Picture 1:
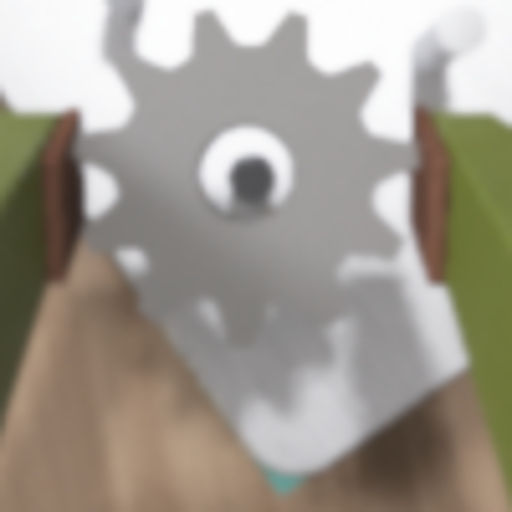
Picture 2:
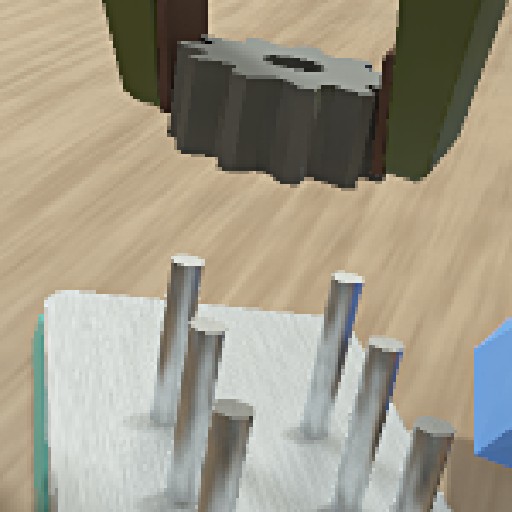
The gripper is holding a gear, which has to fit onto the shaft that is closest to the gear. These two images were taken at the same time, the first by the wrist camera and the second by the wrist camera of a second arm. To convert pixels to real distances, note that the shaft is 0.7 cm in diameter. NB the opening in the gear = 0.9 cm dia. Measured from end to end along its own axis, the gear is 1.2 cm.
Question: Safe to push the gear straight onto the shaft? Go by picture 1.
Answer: Yes. It's lined up and straight, so slide it straight on.

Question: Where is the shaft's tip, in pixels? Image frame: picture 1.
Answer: (252, 177)

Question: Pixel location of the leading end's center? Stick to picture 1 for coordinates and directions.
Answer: (246, 174)

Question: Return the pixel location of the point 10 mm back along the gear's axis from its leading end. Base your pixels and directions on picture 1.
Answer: (246, 173)

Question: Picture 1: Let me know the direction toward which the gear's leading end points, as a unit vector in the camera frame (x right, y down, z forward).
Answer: [0.00, 0.02, 1.00]

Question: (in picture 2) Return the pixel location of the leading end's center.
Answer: (277, 153)

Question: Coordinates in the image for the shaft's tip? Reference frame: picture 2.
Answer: (233, 408)

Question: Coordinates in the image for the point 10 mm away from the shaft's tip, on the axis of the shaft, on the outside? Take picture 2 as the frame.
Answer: (243, 351)

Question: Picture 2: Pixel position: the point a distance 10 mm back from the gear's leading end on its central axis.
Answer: (290, 80)

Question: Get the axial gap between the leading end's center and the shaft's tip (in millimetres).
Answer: 40.3 mm

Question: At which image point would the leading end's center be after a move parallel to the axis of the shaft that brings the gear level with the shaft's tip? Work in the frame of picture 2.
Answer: (232, 406)

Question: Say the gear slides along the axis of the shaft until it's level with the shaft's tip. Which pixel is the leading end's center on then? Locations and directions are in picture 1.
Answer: (247, 172)

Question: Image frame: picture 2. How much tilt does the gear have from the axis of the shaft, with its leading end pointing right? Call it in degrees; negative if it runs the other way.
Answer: 0
